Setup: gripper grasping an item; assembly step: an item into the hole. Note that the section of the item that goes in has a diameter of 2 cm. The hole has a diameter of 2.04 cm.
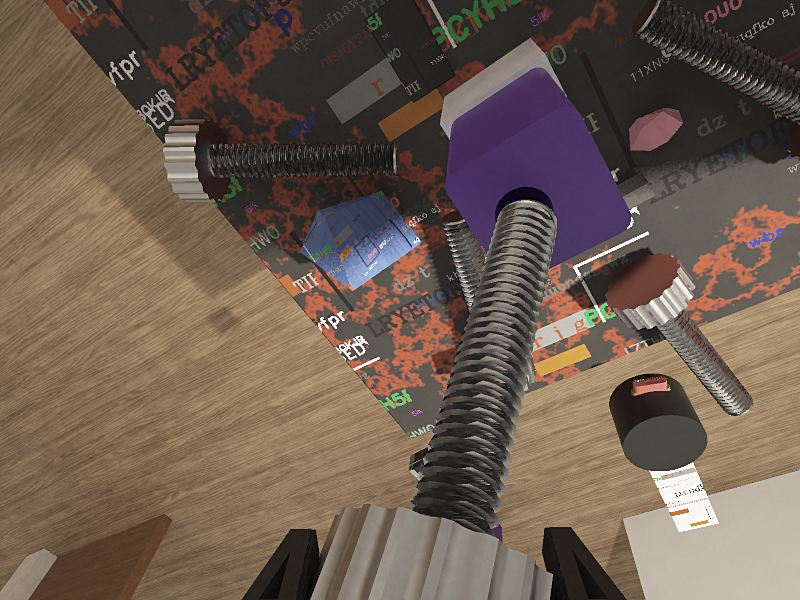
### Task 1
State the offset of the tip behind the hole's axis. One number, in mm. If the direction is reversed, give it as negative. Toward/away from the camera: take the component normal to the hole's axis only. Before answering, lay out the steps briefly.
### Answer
Tip at (527, 221), hole at (523, 214)
Gap along the axis ≈ 11.8 mm
Pushed straight in, it lands at (524, 208)
Its miss has a component of 5.9 px toward the viewer
Scale that way ≈ 2.62 px/mm
Offset = 5.9 / 2.62 = 2.3 mm
Final answer: -2.3
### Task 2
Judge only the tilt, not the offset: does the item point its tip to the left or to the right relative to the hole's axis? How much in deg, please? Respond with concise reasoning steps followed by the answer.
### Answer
Tip at (527, 221)
50 mm back along its center line: (498, 337)
If it were straight, that would be at (546, 299)
The difference has a component of 57.0 px to the left
At about 3.85 px/mm, that's 57.0 / 3.85 = 14.8 mm
Its tail end leans asin(14.8 / 50) = 17° that way, so its tip points to the right
Final answer: Right, 17°
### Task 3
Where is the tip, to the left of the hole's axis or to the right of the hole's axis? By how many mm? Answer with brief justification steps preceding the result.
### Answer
Tip at (527, 221), hole at (523, 214)
Gap along the axis ≈ 11.8 mm
Pushed straight in, it lands at (524, 208)
Its miss has a component of 2.1 px to the right
Scale that way ≈ 2.93 px/mm
Offset = 2.1 / 2.93 = 0.7 mm
Final answer: Right, 0.7 mm
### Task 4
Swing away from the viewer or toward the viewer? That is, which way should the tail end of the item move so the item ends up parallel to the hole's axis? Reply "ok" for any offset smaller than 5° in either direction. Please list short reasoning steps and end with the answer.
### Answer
Tip at (527, 221)
50 mm back along its center line: (498, 337)
If it were straight, that would be at (546, 299)
The difference has a component of 33.6 px away from the viewer
At about 3.14 px/mm, that's 33.6 / 3.14 = 10.7 mm
Its tail end leans asin(10.7 / 50) = 12° that way, so its tip points toward the viewer
Final answer: Toward
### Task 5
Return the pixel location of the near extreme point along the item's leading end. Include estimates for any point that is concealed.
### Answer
(520, 200)
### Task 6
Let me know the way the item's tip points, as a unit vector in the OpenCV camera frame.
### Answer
[0.31, -0.73, 0.61]
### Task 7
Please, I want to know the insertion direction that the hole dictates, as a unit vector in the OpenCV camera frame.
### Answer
[0.11, -0.52, 0.85]
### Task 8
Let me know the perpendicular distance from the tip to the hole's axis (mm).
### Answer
2.4 mm
